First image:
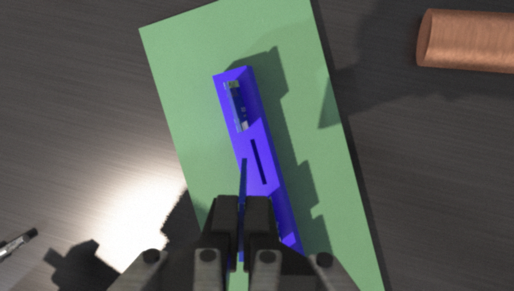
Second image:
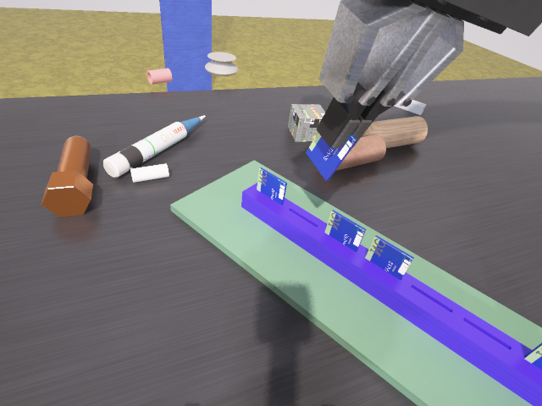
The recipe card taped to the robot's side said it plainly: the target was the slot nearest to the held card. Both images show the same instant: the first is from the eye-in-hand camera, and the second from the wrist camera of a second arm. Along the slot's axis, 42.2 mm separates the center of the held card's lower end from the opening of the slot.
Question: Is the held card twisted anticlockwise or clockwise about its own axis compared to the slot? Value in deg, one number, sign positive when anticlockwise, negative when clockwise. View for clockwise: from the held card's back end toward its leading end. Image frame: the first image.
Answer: -19
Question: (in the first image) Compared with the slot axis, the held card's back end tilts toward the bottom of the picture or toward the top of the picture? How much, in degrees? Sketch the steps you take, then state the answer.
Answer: Leading end at (244, 184)
30 mm back along its center line: (241, 230)
If it were straight, that would be at (225, 209)
The difference has a component of 21.1 px toward the bottom of the picture
At about 2.86 px/mm, that's 21.1 / 2.86 = 7.4 mm
Its back end leans asin(7.4 / 30) = 14° that way, so its leading end points toward the top of the picture
Answer: down, 14°
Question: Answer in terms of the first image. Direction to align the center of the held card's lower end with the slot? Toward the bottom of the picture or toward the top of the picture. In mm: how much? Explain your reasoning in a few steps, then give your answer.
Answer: Leading end at (244, 184), slot at (258, 161)
Gap along the axis ≈ 42.2 mm
Pushed straight in, it lands at (261, 160)
Its miss has a component of 1.1 px toward the top of the picture
Scale that way ≈ 1.92 px/mm
Offset = 1.1 / 1.92 = 0.6 mm
Answer: down, 0.6 mm
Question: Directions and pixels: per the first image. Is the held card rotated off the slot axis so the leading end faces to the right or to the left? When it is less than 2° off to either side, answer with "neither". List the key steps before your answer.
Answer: Leading end at (244, 184)
30 mm back along its center line: (241, 230)
If it were straight, that would be at (225, 209)
The difference has a component of 14.8 px to the right
At about 2.93 px/mm, that's 14.8 / 2.93 = 5.1 mm
Its back end leans asin(5.1 / 30) = 10° that way, so its leading end points to the left
Answer: left
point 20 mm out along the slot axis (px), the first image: (251, 171)
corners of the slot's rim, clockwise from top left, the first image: (249, 139), (254, 138), (267, 183), (262, 185)
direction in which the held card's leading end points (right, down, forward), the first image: [0.02, -0.41, 0.91]
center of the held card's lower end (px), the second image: (316, 166)
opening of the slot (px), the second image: (303, 217)
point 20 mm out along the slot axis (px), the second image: (308, 195)
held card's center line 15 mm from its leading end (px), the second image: (328, 148)
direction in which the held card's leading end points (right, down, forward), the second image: [-0.38, 0.63, 0.68]
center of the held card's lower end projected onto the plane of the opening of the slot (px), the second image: (304, 216)
